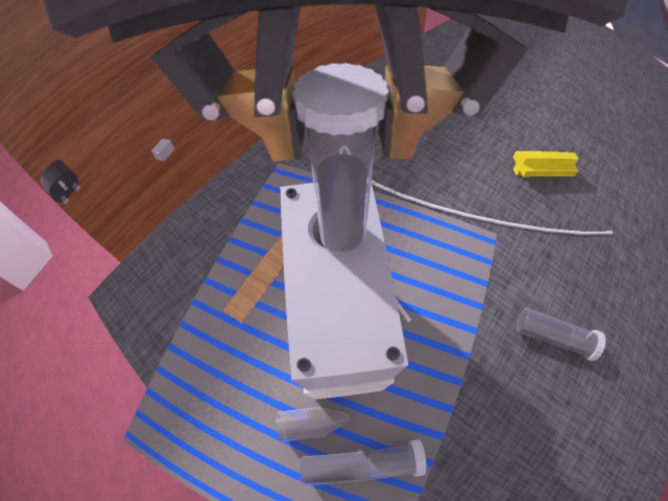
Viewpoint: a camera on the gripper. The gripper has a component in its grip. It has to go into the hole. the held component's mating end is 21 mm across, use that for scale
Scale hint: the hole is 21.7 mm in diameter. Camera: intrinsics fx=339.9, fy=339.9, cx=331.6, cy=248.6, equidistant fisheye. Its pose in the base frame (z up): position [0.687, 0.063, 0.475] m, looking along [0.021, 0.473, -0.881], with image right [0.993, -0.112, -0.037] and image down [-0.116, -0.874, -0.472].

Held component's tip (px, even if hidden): [343, 236]
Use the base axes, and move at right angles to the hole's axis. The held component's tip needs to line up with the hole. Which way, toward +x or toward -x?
-x
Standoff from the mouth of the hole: 0 mm
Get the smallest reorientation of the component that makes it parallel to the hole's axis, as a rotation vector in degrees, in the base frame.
[0, 0, 0]
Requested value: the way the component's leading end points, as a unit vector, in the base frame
[0.00, 0.00, -1.00]
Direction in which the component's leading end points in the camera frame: [0.04, 0.47, 0.88]
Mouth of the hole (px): [334, 227]
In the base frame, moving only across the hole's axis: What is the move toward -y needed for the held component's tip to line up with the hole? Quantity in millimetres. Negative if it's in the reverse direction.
-5
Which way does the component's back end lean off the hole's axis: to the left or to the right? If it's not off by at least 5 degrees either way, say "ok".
ok
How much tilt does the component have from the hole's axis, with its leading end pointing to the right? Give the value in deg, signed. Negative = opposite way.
0.0
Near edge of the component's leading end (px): [344, 254]
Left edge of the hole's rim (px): [311, 228]
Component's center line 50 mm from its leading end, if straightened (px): [342, 162]
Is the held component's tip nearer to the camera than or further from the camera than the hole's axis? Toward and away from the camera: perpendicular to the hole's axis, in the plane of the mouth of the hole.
Nearer
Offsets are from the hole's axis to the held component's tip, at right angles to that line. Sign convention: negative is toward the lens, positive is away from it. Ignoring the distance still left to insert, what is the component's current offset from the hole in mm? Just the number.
-5
